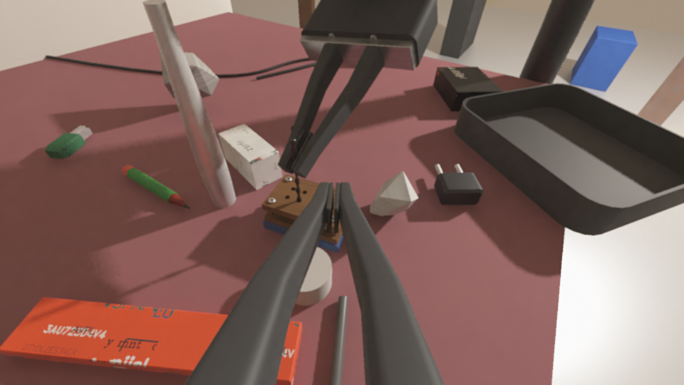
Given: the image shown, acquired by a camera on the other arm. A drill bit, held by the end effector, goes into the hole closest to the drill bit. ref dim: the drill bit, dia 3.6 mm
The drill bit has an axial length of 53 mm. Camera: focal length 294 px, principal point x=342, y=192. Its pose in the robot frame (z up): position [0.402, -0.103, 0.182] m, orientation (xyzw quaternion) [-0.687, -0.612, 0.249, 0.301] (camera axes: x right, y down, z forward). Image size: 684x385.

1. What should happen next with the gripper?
It's lined up and straight, so slide it straight in.

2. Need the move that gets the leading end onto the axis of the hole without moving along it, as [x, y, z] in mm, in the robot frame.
[0.1, -0.1, 0.0]

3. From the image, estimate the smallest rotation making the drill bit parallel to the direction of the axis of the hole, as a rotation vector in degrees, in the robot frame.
[0, 0, 0]

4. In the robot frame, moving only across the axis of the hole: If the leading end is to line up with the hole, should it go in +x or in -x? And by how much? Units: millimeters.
0 mm

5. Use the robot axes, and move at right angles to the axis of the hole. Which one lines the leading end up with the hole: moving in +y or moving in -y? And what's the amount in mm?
0 mm

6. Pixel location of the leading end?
x=298, y=200

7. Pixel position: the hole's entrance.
x=298, y=200

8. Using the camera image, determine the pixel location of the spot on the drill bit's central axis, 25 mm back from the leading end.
x=296, y=174

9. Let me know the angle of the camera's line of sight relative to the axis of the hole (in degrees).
45

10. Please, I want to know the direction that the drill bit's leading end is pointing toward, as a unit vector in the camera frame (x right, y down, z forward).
[-0.03, 0.72, 0.69]

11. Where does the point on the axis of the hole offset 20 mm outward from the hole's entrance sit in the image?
x=296, y=180

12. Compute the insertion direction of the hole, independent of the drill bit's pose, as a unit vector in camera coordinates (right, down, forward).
[-0.03, 0.72, 0.69]

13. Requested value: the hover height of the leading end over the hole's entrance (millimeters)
0

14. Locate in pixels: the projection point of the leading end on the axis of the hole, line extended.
x=298, y=200

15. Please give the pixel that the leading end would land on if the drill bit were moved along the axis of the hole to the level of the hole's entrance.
x=299, y=200

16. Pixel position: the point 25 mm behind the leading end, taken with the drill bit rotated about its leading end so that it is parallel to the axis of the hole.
x=296, y=174
